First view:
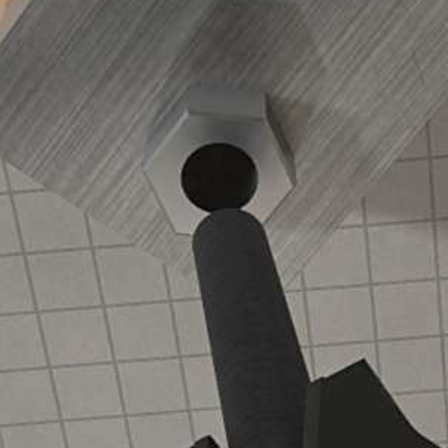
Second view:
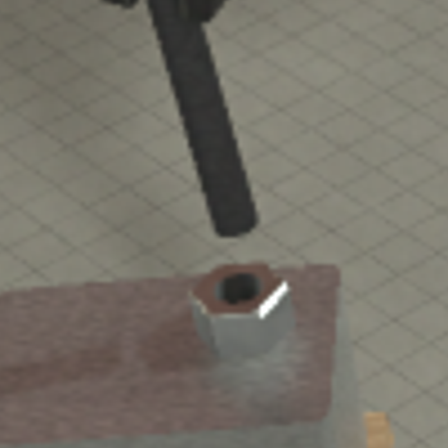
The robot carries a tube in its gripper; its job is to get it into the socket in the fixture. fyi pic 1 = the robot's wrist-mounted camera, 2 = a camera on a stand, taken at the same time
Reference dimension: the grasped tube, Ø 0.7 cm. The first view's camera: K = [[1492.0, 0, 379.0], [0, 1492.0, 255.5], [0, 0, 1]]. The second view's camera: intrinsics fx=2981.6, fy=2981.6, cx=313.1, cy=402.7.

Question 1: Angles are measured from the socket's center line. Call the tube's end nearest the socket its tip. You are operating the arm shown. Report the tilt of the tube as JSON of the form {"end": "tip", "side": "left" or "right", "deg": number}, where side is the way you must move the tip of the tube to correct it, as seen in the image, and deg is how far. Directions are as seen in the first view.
{"end": "tip", "side": "right", "deg": 5}
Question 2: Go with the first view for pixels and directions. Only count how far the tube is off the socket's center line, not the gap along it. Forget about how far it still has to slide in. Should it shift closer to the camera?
Yes
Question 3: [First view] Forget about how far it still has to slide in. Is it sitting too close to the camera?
No
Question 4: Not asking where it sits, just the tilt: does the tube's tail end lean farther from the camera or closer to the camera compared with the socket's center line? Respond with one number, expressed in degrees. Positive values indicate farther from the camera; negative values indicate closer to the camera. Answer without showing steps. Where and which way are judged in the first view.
-3
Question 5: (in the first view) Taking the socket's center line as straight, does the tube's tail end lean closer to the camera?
Yes
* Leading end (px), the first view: [229, 243]
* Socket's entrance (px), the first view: [219, 178]
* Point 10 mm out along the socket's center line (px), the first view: [218, 219]
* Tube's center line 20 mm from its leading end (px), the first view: [251, 335]
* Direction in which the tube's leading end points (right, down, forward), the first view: [-0.18, -0.39, 0.90]
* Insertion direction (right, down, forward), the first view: [-0.09, -0.43, 0.90]
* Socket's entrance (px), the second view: [238, 288]
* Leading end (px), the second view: [236, 224]
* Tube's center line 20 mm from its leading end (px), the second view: [203, 113]
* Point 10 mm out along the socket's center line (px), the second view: [228, 235]
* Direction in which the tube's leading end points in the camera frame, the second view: [0.23, 0.79, 0.57]
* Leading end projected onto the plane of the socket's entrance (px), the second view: [247, 279]
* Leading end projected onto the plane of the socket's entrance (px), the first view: [230, 199]
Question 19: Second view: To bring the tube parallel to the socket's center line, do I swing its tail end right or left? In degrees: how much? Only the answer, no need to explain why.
5° right
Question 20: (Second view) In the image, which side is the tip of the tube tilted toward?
Right
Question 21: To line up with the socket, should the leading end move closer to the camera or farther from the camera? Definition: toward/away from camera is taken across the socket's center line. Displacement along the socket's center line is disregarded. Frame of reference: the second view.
Closer
